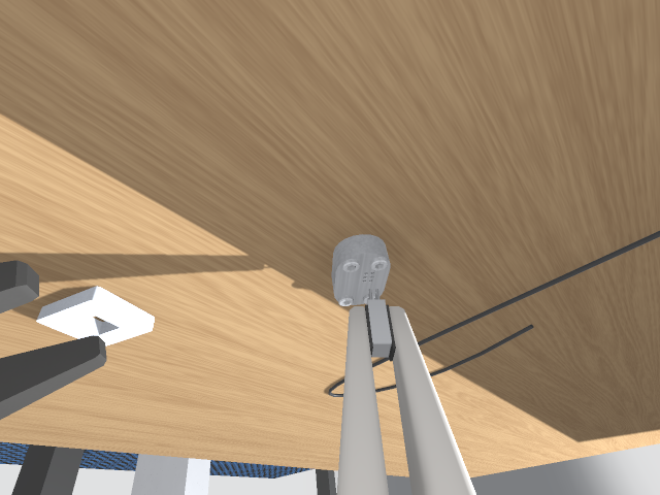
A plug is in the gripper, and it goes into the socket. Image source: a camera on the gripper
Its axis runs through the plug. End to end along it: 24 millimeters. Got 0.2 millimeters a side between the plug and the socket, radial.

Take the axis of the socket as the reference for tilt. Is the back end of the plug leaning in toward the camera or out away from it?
toward

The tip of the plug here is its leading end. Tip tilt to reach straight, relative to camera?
9.4° toward the camera.

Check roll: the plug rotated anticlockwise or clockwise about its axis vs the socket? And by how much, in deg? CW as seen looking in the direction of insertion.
Hard to tell from this view: somewhere between 11.0° clockwise and 17.0° anticlockwise. A closer look or another angle would help.

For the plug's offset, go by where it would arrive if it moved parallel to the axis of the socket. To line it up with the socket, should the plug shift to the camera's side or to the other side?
the other side

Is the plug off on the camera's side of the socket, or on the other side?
the camera's side

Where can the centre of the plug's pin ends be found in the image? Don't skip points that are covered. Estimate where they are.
(373, 294)

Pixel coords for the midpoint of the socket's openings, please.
(368, 277)

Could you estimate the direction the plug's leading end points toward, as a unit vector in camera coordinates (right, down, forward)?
[-0.01, -0.68, 0.73]

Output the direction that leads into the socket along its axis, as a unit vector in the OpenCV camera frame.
[-0.09, -0.78, 0.62]

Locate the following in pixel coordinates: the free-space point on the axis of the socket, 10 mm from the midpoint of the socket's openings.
(373, 300)

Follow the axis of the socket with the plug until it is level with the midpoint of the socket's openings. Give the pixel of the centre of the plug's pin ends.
(369, 275)
